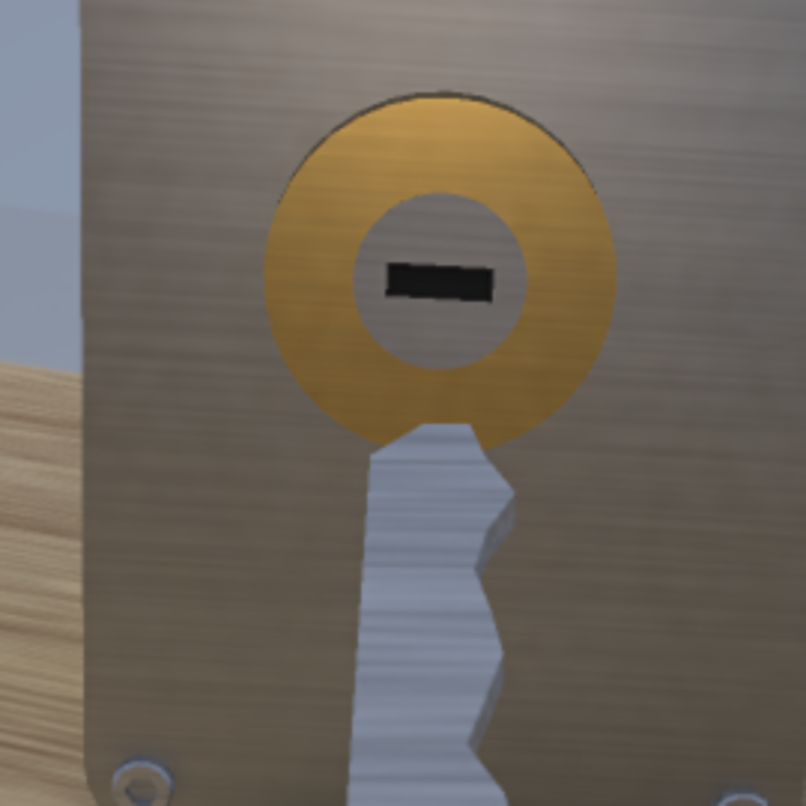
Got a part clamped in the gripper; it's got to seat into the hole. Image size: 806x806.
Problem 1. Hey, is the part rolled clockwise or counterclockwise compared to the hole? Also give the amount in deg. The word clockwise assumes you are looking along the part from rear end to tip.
3° counterclockwise

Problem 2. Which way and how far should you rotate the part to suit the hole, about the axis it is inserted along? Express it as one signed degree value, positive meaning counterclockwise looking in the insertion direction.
-3°

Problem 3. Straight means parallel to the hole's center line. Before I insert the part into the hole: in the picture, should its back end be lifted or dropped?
Lifted

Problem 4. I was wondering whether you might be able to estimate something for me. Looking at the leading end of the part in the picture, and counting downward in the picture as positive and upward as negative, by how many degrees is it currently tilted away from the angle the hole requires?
-22°

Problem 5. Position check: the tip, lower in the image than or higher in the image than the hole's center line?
higher

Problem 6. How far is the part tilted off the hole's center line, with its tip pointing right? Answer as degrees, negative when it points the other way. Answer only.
1

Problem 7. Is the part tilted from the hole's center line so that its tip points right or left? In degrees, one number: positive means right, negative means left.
1

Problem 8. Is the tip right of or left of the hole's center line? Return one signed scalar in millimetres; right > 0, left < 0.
0.2

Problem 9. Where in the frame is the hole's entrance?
[439, 282]

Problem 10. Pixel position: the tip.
[447, 439]

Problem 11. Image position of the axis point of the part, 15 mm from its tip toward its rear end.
[442, 615]

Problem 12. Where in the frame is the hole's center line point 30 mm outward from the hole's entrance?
[441, 359]

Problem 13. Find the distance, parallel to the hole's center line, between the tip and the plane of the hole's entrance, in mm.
Can't tell exactly when looking along the axis: about 46 to 65 mm. A side view would help.

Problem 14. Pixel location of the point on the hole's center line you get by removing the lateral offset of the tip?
[443, 480]

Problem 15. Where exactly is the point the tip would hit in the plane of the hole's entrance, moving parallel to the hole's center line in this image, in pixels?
[442, 253]

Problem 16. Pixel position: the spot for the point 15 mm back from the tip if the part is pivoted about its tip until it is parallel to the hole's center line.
[448, 514]

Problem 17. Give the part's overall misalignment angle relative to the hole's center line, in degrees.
22
